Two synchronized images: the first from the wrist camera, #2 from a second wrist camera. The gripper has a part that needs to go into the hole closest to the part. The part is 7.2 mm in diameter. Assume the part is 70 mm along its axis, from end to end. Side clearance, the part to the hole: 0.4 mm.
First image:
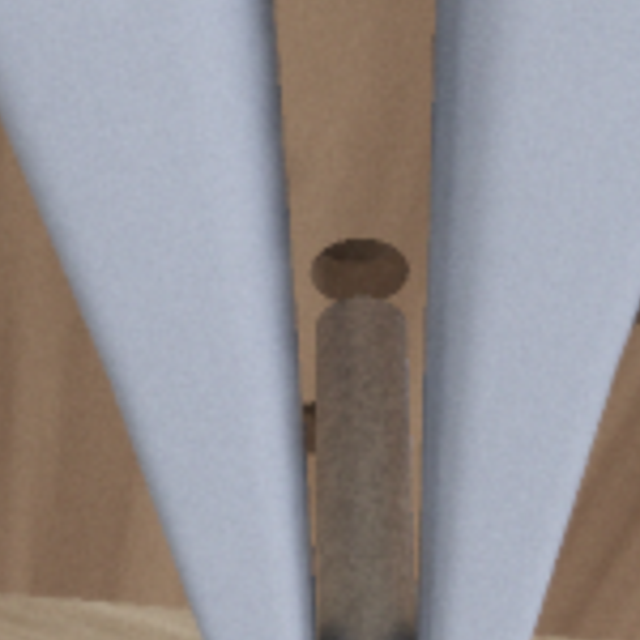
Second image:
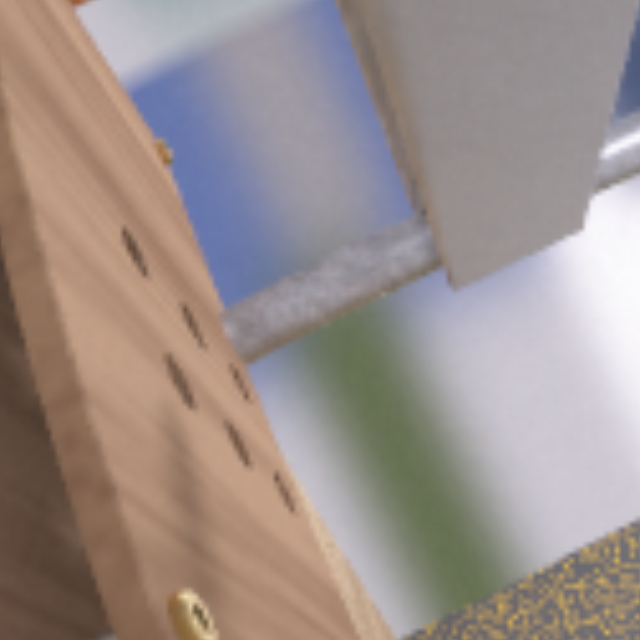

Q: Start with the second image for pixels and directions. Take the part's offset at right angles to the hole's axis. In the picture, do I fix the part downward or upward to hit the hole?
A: Fix it downward in the picture.
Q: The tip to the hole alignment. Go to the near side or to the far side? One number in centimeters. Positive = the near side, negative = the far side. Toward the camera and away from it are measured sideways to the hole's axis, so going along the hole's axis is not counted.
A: -0.4
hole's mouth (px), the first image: [359, 272]
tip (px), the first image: [361, 327]
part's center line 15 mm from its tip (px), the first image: [364, 496]
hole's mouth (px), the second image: [180, 382]
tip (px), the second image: [233, 338]
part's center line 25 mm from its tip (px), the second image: [419, 245]
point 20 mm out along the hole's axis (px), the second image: [322, 308]
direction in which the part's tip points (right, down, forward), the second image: [-0.89, 0.44, -0.07]
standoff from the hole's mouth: 0.9 cm
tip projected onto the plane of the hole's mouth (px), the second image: [168, 372]
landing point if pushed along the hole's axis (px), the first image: [359, 232]
